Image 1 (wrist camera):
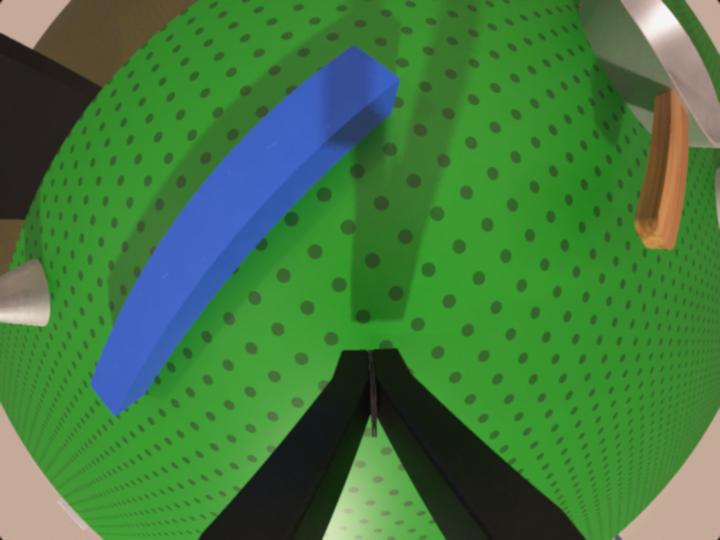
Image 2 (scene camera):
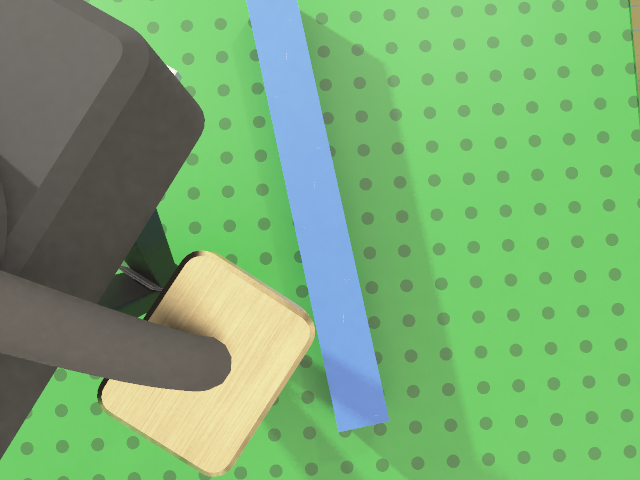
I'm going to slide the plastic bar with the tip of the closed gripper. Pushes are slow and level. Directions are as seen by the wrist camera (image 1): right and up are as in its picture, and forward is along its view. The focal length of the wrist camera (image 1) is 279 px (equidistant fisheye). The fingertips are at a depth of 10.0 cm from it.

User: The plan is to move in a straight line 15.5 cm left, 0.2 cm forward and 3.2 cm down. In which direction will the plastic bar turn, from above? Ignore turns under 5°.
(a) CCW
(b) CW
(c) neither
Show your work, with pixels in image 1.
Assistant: The push goes from [370, 369] to [100, 389].
In image 1, it goes mostly left.
The center of mass is at [196, 261].
The push's line passes below the center of mass.
Pushing left, below the center of mass, turns it clockwise.
Answer: b

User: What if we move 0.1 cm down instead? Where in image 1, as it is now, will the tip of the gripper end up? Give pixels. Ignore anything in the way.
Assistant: [370, 370]
